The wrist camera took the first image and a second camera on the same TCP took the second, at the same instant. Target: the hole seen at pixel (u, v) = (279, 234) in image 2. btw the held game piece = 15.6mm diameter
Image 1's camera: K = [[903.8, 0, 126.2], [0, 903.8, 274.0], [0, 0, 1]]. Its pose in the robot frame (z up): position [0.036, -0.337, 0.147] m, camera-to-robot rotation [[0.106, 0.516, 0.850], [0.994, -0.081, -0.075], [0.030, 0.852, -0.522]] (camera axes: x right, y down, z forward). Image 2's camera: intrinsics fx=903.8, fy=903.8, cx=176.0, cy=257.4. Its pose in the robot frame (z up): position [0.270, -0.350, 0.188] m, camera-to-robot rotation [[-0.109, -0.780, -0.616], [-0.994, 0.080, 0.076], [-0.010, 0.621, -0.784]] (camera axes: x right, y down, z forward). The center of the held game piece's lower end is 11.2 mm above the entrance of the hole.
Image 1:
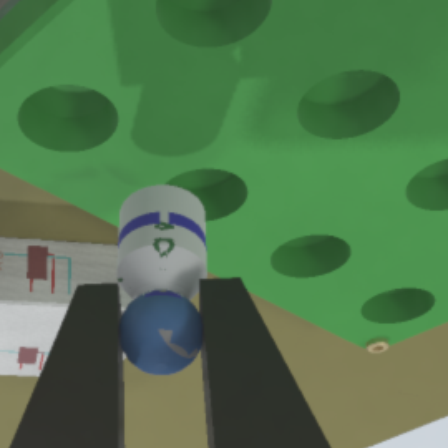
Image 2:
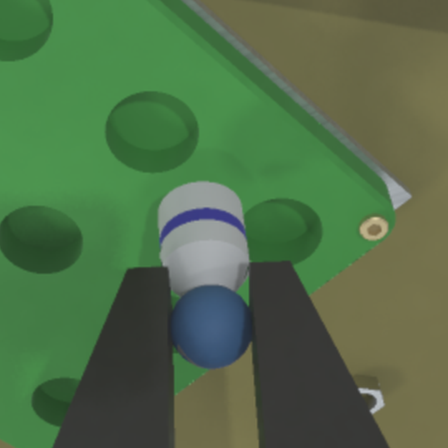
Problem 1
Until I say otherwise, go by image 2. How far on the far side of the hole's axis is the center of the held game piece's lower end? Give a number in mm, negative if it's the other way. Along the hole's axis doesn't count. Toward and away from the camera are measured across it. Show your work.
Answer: Image 2: leading end at x=199, y=210, hole at x=279, y=234
Image 1: leading end at x=162, y=214, hole at x=68, y=120
Let g be the gap along the axis, d the offset away from image 2's camera, and s the offset to the right in image 2
s ≈ -15.0 mm
In image 2 it looks -6.3 mm out along the axis: 0.6 g + 0.79 d + 0.05 s = -6.3
In image 1 it looks 16.8 mm out along the axis: 0.75 g - 0.65 d + 0.11 s = 16.8
Solving: g = 11.2 mm, d = -15.5 mm
=> -15.5

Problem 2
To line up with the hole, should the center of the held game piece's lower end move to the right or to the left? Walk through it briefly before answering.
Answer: Leading end at x=199, y=210, hole at x=279, y=234
Gap along the axis ≈ 11.2 mm
Pushed straight in, it lands at x=199, y=177
Its miss has a component of 75.1 px to the left
Scale that way ≈ 5.0 px/mm
Offset = 75.1 / 5.0 = 15.0 mm
=> right

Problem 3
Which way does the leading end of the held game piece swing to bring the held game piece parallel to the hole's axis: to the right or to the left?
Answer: right

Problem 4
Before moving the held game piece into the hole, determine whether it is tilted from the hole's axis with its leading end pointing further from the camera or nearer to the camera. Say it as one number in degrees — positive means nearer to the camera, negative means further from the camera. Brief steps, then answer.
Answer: If it were straight, the held game piece would be seen about 35° from end-on
It's seen about 45° from end-on
Its tail end leans 45 - 35 = 10° further from the camera, so its leading end points nearer to the camera
=> 10
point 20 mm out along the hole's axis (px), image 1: x=67, y=212
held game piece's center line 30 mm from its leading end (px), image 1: x=161, y=345
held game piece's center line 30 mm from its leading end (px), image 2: x=212, y=339
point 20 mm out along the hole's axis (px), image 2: x=287, y=297
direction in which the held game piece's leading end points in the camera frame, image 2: [-0.05, -0.74, 0.67]
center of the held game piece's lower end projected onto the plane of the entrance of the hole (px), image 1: x=159, y=166
